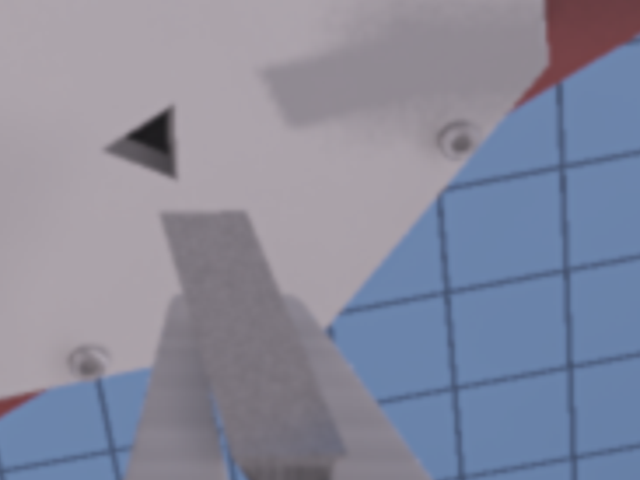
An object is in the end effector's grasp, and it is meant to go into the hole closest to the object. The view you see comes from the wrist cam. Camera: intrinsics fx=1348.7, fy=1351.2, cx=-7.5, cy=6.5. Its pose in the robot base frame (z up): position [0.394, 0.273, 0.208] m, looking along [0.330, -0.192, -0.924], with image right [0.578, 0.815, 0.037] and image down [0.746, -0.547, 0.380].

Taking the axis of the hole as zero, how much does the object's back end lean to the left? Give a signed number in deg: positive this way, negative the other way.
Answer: 0

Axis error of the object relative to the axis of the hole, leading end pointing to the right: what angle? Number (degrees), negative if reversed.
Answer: 0

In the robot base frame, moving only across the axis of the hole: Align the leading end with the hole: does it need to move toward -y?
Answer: yes
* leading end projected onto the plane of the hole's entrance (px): (162, 118)
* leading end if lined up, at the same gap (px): (186, 260)
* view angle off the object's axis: 33°
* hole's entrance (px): (150, 145)
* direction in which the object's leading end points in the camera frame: [-0.04, -0.38, 0.93]

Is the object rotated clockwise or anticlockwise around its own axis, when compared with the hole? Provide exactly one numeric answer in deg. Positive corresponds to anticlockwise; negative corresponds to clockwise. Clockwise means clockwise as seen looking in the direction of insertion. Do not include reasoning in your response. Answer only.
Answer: -35

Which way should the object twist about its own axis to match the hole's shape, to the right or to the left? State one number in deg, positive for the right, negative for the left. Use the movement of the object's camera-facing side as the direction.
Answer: -35

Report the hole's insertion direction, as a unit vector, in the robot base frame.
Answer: [0.00, 0.00, -1.00]

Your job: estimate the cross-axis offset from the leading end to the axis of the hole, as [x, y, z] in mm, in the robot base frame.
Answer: [2.4, -3.4, 0.0]

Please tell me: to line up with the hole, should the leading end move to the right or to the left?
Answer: left

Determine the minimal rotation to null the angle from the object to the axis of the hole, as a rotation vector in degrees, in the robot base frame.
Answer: [0, 0, 0]

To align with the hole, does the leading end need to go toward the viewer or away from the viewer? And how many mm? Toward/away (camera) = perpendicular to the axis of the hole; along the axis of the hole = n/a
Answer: 3.3 mm away

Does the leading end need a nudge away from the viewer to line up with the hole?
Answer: yes
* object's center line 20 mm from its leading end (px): (237, 338)
